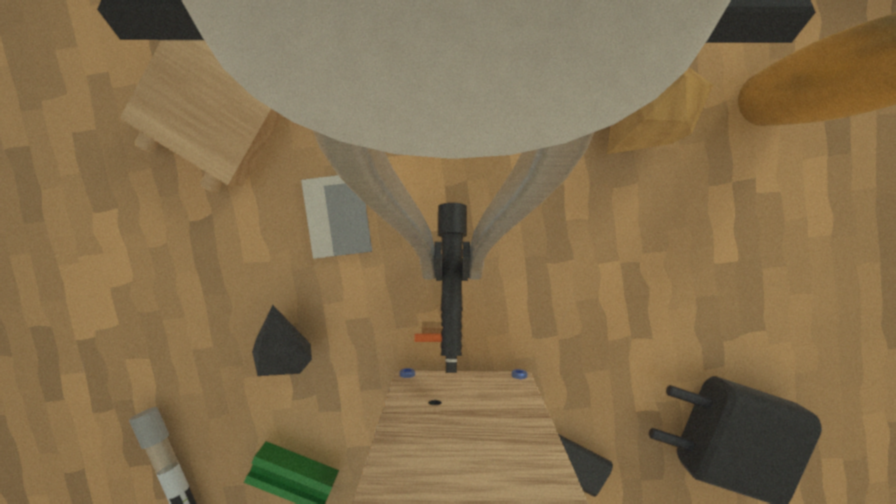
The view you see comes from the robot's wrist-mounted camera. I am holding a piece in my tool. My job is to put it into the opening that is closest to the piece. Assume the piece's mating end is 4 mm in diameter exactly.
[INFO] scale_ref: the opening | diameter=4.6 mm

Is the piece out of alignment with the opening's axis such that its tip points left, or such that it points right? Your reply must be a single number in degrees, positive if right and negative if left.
0
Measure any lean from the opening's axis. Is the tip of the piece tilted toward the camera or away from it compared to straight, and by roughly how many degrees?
Toward the camera, 17°
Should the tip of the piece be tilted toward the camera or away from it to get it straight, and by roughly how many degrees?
Away from the camera, 17°
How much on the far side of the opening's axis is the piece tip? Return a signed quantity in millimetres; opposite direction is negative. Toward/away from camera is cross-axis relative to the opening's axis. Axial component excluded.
-0.9
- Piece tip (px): (451, 372)
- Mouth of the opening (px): (435, 402)
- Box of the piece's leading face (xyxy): [445, 372, 456, 373]
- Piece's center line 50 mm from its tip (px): (452, 230)
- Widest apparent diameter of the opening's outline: 13 px
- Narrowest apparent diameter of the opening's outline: 6 px
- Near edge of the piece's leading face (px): (451, 373)
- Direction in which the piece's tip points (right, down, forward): [-0.01, 0.98, -0.18]
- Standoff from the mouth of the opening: 11.2 mm
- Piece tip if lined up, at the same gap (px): (435, 371)
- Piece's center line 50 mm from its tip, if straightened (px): (452, 227)
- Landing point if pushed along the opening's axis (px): (450, 403)
